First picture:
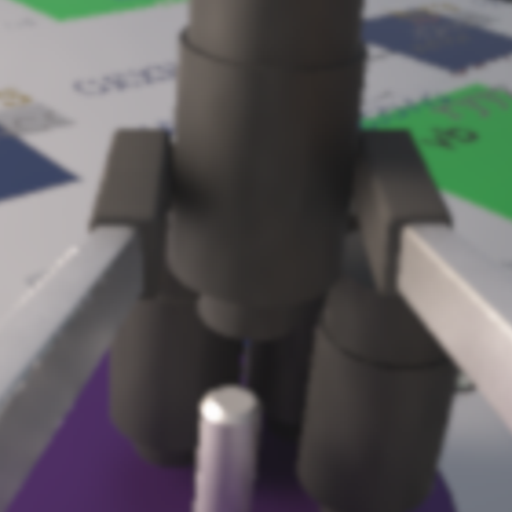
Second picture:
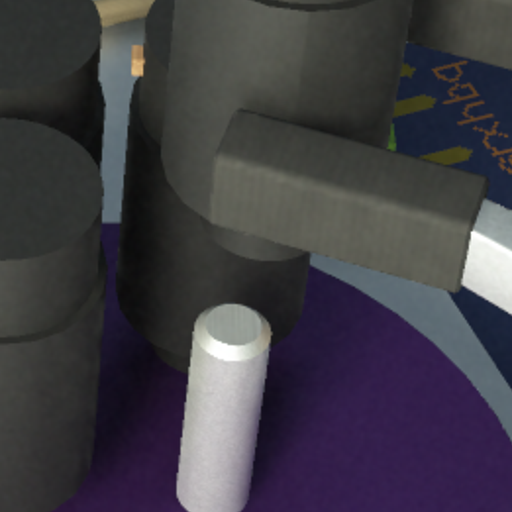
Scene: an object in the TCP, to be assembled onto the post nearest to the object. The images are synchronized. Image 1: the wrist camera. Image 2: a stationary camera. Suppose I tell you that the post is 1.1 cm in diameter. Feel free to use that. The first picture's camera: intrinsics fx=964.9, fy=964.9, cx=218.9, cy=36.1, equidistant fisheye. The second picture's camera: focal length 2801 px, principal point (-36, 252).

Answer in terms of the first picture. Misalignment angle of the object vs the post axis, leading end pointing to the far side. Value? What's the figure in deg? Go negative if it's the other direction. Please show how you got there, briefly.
Leading end at (250, 312)
50 mm back along its center line: (273, 40)
If it were straight, that would be at (273, 40)
The difference has a component of 0.0 px to the far side
At about 1.82 px/mm, that's 0.0 / 1.82 = 0.0 mm
Its upper end leans asin(0.0 / 50) = 0° that way
=> 0
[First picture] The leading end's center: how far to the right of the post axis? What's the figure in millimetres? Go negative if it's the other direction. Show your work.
Leading end at (250, 312), post at (232, 400)
Gap along the axis ≈ 21.5 mm
Pushed straight on, it lands at (241, 407)
Its miss has a component of 9.5 px right
Scale that way ≈ 5.35 px/mm
Offset = 9.5 / 5.35 = 1.8 mm
=> 1.8
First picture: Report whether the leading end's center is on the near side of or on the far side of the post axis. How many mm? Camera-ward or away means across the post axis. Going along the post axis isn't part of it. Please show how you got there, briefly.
The first picture: leading end at (250, 312), post at (232, 400)
The second picture: leading end at (264, 214), post at (233, 324)
Let g be the gap along the axis, d the offset away from the first picture's camera, and s the offset to the right in the first picture
s ≈ 1.8 mm
In the first picture it looks 15.8 mm out along the axis: 0.79 g + 0.62 d = 15.8
In the second picture it looks 2.3 mm across the axis (right is positive): -0.96 d + 0.28 s = 2.3
Solving: g = 21.5 mm, d = -1.9 mm
=> 1.9 mm to the near side
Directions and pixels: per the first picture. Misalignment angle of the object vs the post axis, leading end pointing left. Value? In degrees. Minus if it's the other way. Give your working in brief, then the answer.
Leading end at (250, 312)
50 mm back along its center line: (273, 40)
If it were straight, that would be at (273, 40)
The difference has a component of 0.0 px right
At about 6.41 px/mm, that's 0.0 / 6.41 = 0.0 mm
Its upper end leans asin(0.0 / 50) = 0° that way
=> 0
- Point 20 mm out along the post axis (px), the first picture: (240, 313)
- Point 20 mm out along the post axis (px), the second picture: (246, 226)
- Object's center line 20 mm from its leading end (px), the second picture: (278, 108)
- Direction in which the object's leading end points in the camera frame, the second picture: [-0.02, 0.69, 0.72]
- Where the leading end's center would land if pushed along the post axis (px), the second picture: (250, 320)
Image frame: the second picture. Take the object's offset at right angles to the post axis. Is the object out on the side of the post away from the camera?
Yes
